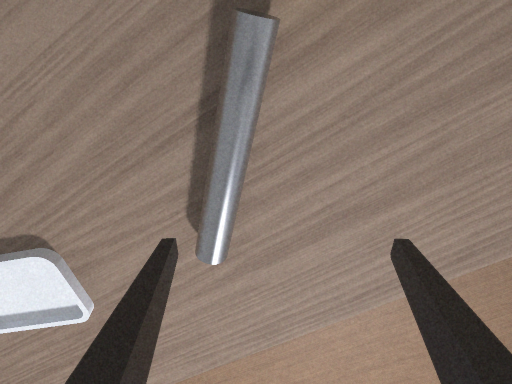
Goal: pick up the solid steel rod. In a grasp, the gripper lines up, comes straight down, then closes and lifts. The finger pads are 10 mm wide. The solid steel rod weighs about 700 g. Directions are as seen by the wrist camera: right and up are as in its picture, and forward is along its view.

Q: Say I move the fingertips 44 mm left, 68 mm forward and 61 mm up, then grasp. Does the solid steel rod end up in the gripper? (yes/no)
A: no

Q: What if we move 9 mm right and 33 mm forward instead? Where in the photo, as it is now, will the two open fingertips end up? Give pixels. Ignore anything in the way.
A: (209, 235) and (383, 236)
